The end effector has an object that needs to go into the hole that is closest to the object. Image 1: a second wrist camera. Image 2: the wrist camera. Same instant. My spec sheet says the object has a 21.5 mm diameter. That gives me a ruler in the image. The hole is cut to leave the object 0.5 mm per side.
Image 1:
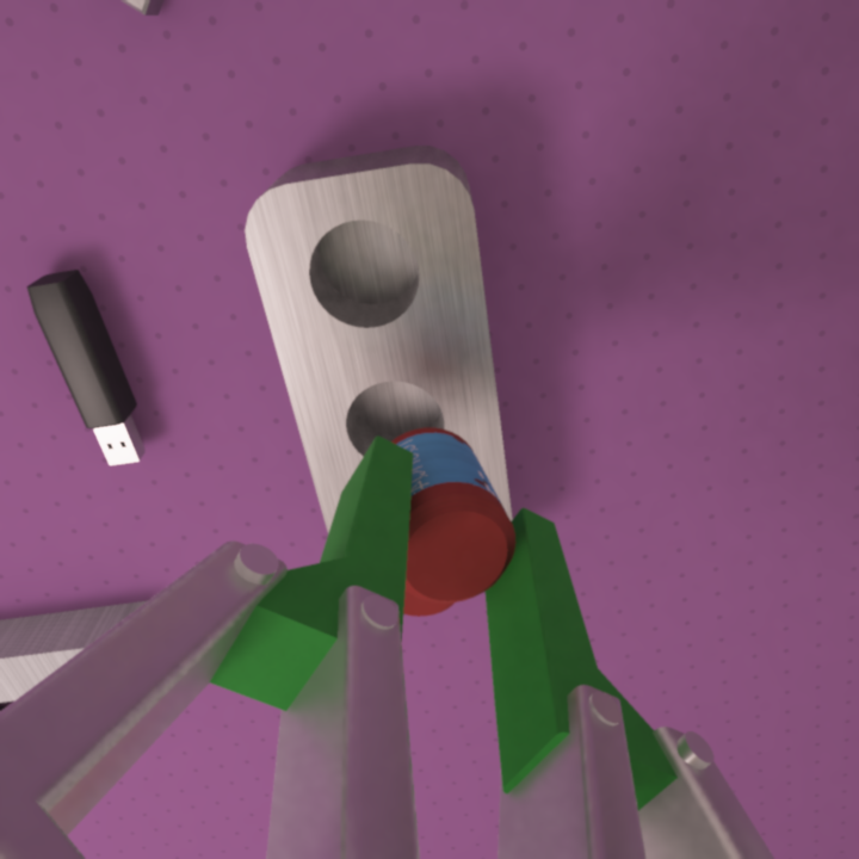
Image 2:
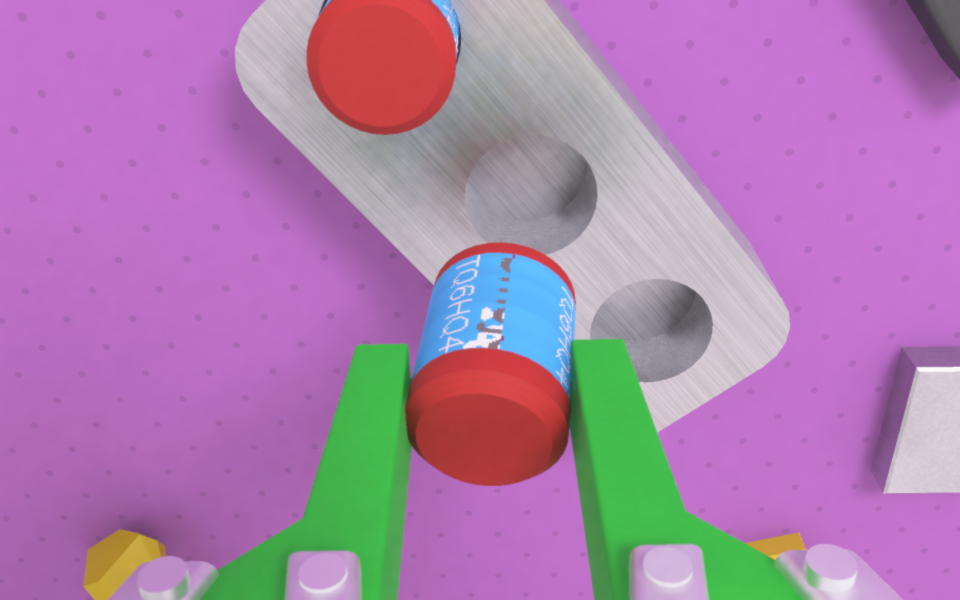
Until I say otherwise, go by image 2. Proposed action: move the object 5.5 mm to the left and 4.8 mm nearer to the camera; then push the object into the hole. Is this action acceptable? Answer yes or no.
No. That move goes the wrong way. Tilt the object's back end 8° to the right and 9° nearer to the camera, pivoting on its leading end. Move the object 5.5 mm to the right and 4.8 mm nearer to the camera. Then push it straight in.
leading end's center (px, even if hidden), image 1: (424, 472)
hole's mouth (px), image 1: (395, 425)
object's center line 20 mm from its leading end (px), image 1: (443, 524)
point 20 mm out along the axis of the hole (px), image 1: (390, 472)
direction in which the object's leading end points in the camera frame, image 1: [-0.18, -0.42, 0.89]
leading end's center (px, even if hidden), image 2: (505, 291)
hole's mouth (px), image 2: (531, 198)
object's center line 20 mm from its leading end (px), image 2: (491, 384)
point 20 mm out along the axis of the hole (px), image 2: (537, 252)
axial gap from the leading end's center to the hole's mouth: 22.8 mm
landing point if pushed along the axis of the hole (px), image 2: (501, 226)
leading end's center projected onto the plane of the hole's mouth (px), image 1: (425, 418)

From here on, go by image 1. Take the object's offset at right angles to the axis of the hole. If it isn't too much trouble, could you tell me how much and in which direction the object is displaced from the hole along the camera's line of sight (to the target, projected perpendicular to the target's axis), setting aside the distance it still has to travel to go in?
2.4 mm toward the camera

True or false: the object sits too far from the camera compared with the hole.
False
